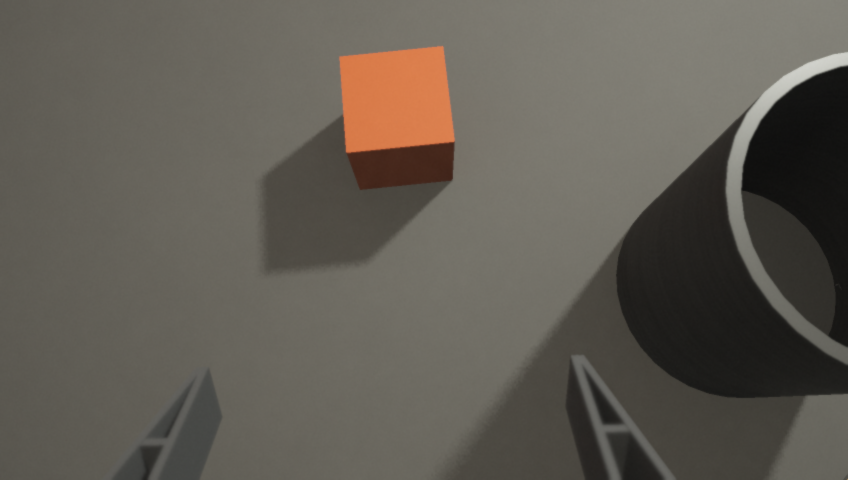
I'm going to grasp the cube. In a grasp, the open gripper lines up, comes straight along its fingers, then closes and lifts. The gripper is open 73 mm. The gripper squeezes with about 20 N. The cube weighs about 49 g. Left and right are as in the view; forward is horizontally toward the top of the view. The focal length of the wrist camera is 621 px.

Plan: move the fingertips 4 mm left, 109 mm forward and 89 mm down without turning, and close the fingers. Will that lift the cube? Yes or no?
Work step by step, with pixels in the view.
Open fingertips: (308, 113) and (494, 106)
Their height above the table: 16 mm
Way in: clear.
The fingers overlap it by 35 mm from their tips.
Width at the pads: 39 mm
Once gripped, the pads press on it head-on.
Weight: about 49 g
Center of mass: (399, 122)
The pads can hold that.
Answer: Yes

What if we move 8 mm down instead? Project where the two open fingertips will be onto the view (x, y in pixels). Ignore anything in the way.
(227, 393) and (561, 383)

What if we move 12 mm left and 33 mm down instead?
(214, 396) and (495, 387)
